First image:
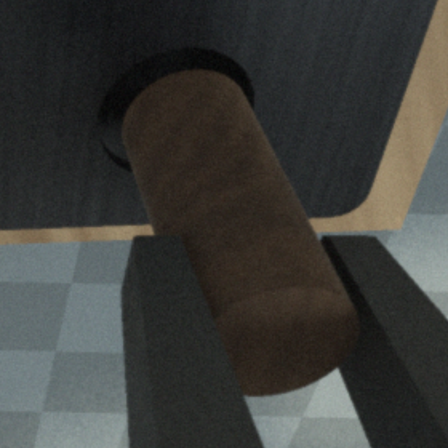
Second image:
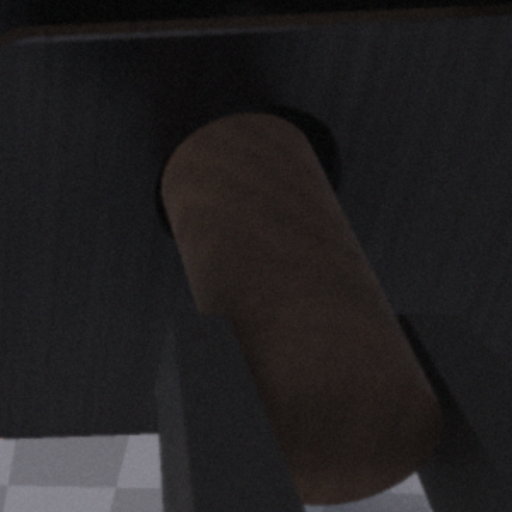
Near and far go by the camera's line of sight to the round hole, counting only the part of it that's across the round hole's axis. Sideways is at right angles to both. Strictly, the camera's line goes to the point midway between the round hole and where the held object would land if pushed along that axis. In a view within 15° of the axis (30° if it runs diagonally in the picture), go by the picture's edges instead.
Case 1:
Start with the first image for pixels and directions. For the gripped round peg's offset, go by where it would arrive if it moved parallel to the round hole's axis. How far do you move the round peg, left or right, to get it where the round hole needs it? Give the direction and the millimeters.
0.8 mm left
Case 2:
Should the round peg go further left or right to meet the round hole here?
left
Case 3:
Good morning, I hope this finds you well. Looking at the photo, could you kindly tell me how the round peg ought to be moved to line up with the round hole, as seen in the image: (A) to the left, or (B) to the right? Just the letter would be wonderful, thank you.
A
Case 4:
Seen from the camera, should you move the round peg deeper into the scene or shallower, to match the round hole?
Shallower
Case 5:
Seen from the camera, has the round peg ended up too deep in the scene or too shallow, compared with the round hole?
Too deep
